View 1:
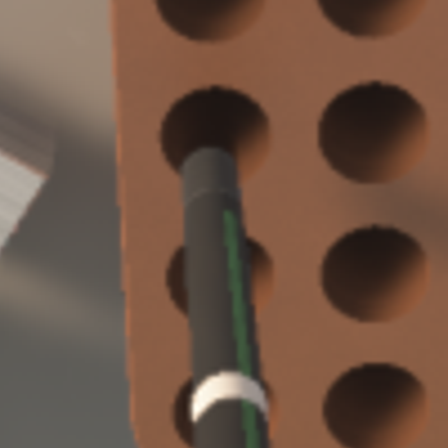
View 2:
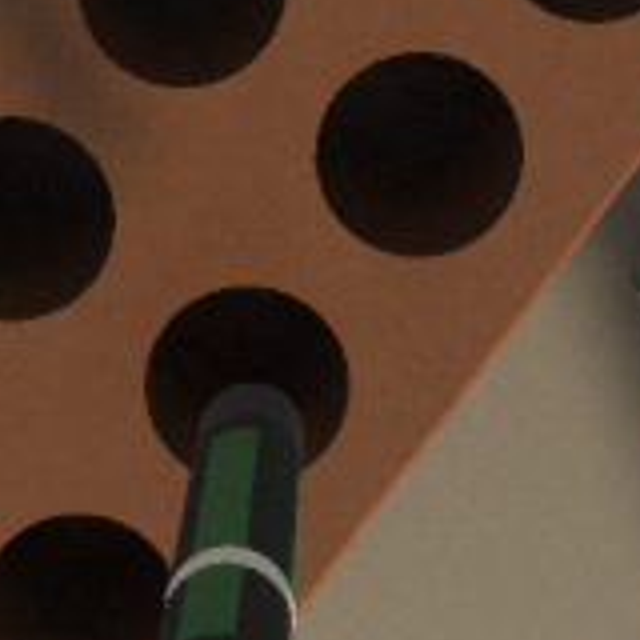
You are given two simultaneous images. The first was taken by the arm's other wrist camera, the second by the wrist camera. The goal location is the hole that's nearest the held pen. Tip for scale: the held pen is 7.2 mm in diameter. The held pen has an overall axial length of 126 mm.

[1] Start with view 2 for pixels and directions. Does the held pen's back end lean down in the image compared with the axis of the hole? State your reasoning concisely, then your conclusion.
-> Leading end at [251, 432]
50 mm back along its center line: [230, 602]
If it were straight, that would be at [259, 634]
The difference has a component of 31.5 px up in the image
At about 17.17 px/mm, that's 31.5 / 17.17 = 1.8 mm
Its back end leans asin(1.8 / 50) = 2° that way, so its leading end points down in the image
Answer: No

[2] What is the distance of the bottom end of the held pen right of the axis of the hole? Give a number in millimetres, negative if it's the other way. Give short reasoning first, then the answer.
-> Leading end at [251, 432], hole at [247, 386]
Gap along the axis ≈ 10.6 mm
Pushed straight in, it lands at [250, 398]
Its miss has a component of 3.6 px right
Scale that way ≈ 14.11 px/mm
Offset = 3.6 / 14.11 = 0.3 mm
Answer: +0.3
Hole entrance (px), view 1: [215, 137]
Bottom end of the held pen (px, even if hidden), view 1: [209, 170]
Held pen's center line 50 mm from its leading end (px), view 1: [228, 395]
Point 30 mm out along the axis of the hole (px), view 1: [214, 249]
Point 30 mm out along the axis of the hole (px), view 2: [250, 488]
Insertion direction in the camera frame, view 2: [0.01, -0.21, 0.98]
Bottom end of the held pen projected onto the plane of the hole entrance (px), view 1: [210, 134]

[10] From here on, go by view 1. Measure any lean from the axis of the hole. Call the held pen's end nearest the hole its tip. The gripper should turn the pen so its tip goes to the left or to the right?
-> So the tip goes to the right.

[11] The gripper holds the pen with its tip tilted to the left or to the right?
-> The tip is tilted to the left.
